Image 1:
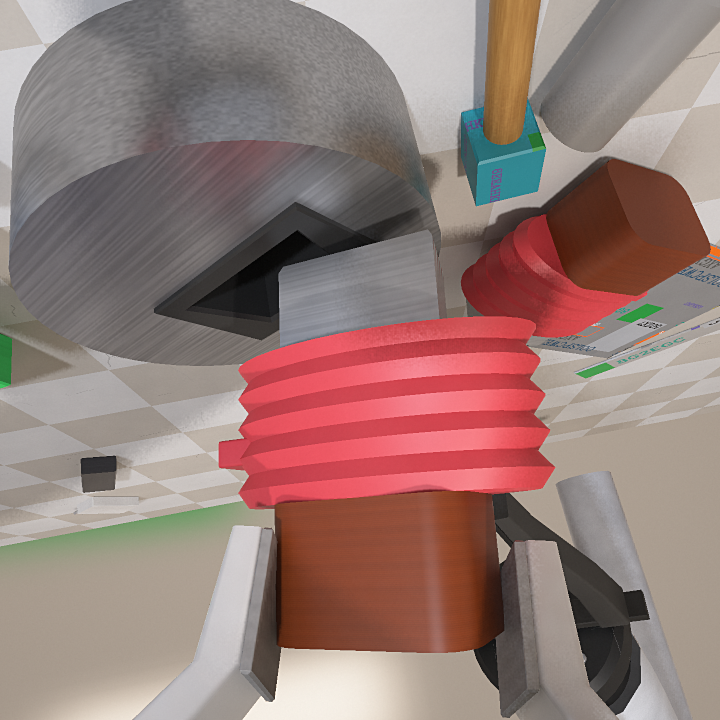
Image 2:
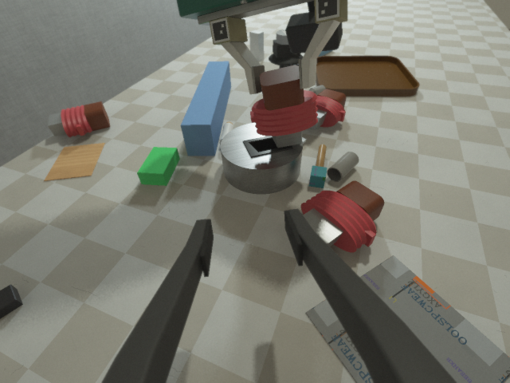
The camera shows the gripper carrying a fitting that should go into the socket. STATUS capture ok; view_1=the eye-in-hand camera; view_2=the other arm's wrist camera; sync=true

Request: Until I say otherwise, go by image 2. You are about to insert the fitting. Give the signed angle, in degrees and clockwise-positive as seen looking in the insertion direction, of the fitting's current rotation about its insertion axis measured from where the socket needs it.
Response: +15.1°
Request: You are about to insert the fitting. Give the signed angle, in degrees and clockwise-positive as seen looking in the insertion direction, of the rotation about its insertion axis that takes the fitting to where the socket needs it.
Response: -15.1°
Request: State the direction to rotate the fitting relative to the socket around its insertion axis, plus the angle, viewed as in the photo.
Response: counterclockwise, 15.1°
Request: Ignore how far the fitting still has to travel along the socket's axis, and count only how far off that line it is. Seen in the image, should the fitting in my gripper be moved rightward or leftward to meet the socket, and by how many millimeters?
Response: Leftward, 20 mm
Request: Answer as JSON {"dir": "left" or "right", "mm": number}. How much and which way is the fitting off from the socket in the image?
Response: {"dir": "right", "mm": 20}
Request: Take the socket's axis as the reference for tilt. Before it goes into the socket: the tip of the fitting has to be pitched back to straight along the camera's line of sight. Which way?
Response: Toward the lens
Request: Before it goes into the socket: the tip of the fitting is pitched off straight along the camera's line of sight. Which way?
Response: Away from the lens
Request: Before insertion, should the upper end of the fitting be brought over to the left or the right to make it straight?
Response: right
